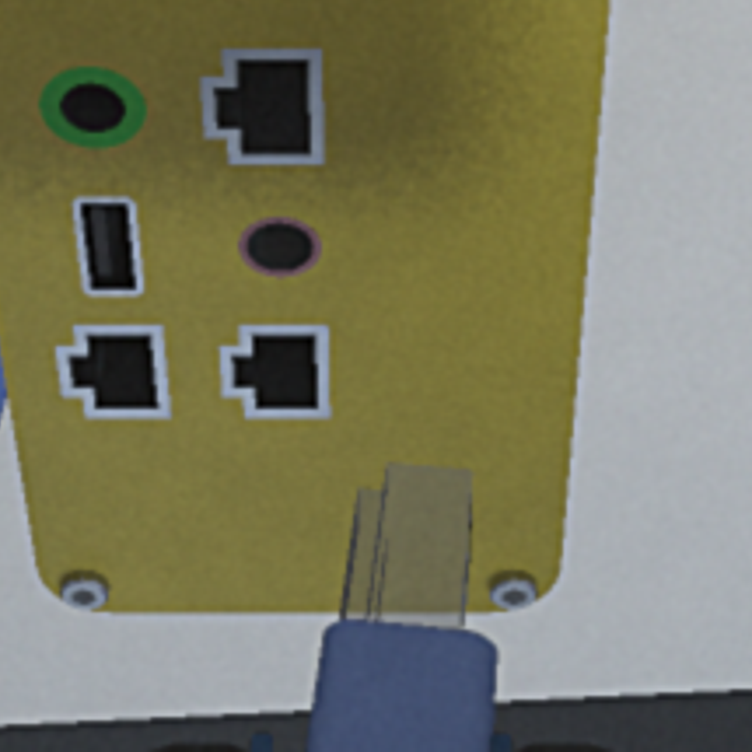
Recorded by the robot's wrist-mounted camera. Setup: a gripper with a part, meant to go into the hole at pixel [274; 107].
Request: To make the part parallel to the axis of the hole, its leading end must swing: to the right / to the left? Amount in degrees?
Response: 6° left
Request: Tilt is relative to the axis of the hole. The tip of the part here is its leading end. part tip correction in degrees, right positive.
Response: -6
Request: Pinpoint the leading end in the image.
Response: (429, 513)
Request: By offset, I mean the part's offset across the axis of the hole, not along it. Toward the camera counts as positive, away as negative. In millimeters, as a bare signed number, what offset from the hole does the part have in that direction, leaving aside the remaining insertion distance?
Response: -3.8
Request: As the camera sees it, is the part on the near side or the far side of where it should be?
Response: the far side
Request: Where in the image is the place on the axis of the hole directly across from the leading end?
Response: (247, 477)
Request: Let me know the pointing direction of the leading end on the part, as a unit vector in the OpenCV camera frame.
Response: [0.11, -0.56, 0.82]
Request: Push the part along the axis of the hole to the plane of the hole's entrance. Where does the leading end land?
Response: (419, 141)
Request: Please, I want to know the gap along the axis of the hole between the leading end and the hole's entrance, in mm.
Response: 43.3
